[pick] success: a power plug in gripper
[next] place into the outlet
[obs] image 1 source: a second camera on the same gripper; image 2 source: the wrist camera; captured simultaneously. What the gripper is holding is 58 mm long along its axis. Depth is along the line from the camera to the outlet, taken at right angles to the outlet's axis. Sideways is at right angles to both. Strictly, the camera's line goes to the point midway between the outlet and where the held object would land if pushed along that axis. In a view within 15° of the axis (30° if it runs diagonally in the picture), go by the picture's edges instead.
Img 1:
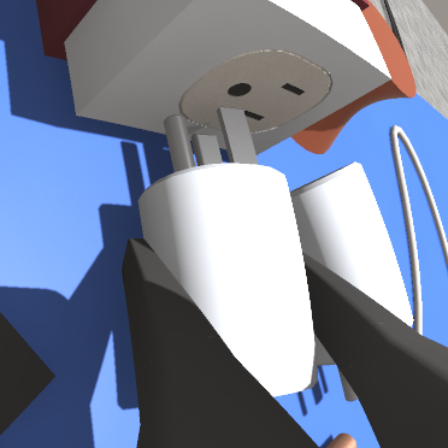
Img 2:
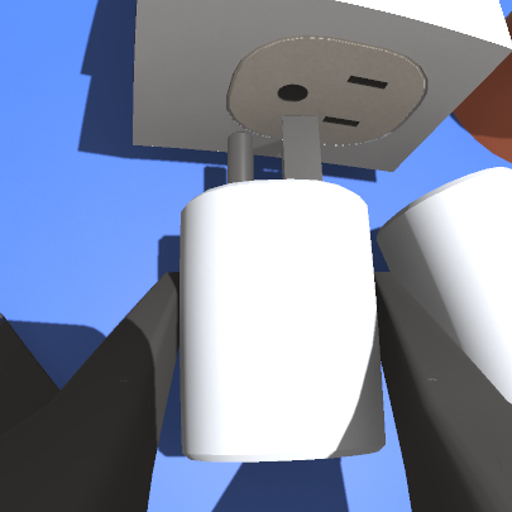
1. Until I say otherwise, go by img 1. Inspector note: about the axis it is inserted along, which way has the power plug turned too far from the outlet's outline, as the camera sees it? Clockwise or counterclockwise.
counterclockwise
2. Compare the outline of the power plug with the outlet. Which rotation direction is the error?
Counterclockwise
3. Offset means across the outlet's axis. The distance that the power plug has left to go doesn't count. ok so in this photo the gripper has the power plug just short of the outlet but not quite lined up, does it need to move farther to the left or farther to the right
farther to the right
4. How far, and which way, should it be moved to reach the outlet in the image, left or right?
15 mm right
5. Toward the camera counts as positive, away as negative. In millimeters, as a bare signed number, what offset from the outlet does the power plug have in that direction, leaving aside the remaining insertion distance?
-3
